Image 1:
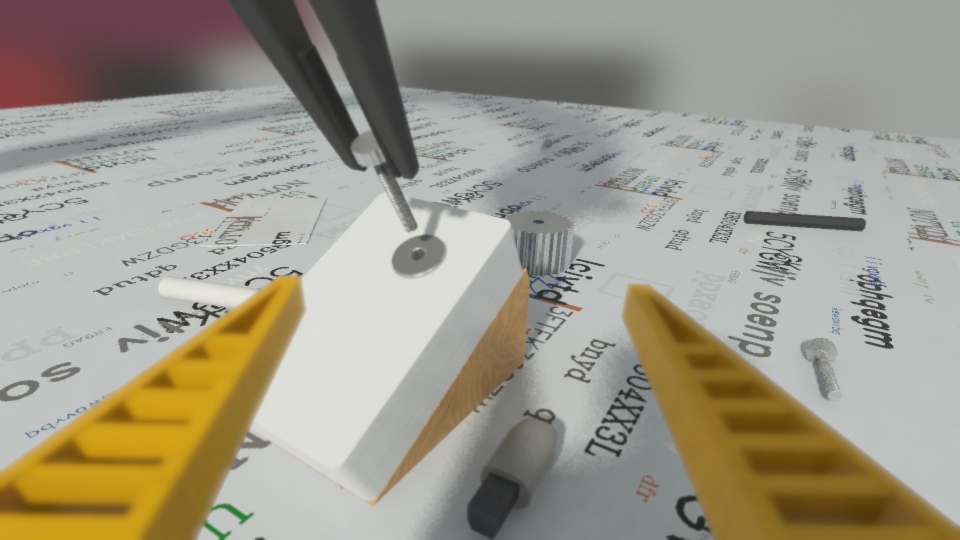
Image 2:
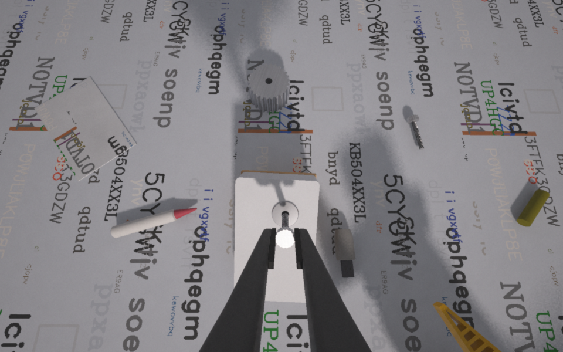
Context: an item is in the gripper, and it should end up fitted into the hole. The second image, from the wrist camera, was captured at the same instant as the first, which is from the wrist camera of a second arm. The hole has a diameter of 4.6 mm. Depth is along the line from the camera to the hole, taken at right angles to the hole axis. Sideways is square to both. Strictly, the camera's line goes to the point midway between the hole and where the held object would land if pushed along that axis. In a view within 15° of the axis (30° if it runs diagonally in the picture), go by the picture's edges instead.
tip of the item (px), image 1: x=411, y=228
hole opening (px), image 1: x=417, y=254
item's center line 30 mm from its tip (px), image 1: x=369, y=142
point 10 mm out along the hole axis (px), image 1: x=406, y=229
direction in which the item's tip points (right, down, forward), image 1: [0.24, 0.62, 0.75]
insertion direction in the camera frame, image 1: [0.23, 0.65, 0.73]
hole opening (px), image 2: x=285, y=214
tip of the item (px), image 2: x=285, y=216
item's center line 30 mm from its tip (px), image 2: x=285, y=238
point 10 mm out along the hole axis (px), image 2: x=285, y=219
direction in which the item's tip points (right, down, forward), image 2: [0.00, -0.22, 0.98]
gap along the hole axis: 9 mm
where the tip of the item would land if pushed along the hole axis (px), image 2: x=285, y=211
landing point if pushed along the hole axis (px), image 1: x=421, y=249
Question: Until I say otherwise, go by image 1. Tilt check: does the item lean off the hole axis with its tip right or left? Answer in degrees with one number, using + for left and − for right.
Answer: -1.4
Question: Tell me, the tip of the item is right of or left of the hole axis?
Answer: right
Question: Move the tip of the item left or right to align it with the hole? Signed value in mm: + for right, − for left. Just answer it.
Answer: -1
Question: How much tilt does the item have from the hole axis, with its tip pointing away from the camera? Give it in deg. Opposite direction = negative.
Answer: 1.9
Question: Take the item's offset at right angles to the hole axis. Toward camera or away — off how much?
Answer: 1 mm away from the camera.
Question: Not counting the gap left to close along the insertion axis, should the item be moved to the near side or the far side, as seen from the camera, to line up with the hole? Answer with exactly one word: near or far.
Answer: near
